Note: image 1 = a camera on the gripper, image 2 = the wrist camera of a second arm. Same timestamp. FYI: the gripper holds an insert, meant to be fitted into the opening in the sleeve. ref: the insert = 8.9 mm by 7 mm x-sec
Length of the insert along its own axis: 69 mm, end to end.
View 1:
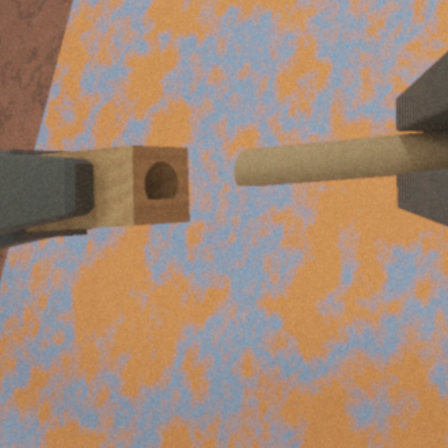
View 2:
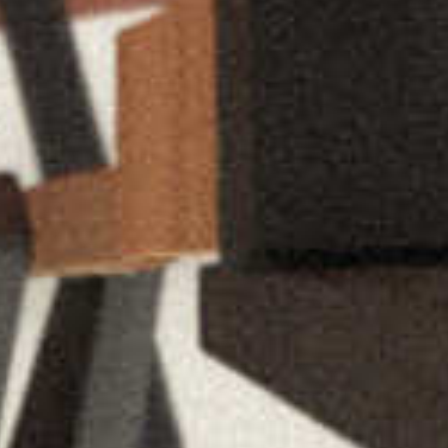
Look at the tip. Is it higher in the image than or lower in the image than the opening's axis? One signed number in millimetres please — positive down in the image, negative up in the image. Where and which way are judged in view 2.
4

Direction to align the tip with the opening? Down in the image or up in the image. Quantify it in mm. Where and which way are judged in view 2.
up, 4 mm

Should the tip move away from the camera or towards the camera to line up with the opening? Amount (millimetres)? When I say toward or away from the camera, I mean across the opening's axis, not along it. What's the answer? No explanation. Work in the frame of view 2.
0 mm

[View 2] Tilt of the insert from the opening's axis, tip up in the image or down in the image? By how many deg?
0 degrees

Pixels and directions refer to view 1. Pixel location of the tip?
(249, 172)

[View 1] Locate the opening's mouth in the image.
(162, 184)

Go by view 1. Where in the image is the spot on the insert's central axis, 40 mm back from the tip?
(441, 156)

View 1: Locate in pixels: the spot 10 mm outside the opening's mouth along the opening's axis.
(201, 181)

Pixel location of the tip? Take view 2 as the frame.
(148, 214)

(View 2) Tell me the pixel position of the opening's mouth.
(224, 143)

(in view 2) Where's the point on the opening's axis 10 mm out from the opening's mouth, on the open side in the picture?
(187, 152)

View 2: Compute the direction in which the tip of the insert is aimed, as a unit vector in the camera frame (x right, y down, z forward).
[0.34, -0.12, -0.93]

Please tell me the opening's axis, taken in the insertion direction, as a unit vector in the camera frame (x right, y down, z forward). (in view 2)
[0.34, -0.12, -0.93]

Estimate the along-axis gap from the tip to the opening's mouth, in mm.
25 mm

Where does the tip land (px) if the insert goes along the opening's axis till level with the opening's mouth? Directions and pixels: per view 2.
(236, 200)

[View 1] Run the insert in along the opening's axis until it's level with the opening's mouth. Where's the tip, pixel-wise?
(147, 181)
